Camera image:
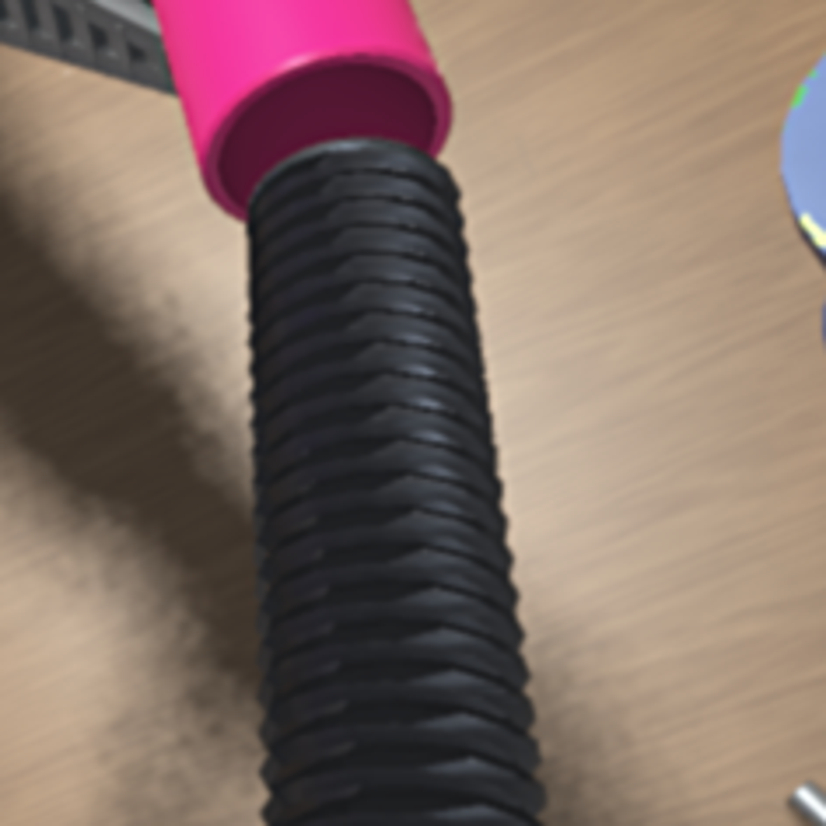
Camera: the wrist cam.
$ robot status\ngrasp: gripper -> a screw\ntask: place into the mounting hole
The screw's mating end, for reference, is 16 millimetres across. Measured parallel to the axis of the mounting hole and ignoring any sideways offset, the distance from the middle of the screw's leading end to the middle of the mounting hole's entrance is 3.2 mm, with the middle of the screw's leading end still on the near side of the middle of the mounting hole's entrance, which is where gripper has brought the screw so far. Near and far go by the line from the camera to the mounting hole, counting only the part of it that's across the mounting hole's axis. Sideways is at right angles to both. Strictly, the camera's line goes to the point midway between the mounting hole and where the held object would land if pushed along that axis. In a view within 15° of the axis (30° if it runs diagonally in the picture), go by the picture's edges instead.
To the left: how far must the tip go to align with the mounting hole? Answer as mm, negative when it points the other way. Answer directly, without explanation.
0
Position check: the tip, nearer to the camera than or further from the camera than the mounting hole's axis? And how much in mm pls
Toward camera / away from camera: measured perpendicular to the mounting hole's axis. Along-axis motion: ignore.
4 mm further
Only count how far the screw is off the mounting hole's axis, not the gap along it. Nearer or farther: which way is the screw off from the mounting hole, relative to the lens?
Farther
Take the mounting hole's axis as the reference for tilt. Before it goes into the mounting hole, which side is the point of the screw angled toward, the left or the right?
It's angled toward the right.
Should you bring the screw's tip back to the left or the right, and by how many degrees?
The left, 10°
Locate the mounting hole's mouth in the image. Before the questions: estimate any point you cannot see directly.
[326, 147]
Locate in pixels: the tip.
[350, 207]
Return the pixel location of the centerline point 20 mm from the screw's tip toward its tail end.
[368, 420]
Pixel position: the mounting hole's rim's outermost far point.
[349, 214]
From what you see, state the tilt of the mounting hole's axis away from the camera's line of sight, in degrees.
46
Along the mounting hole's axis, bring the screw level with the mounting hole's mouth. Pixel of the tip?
[339, 178]
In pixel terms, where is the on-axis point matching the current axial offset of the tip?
[336, 177]
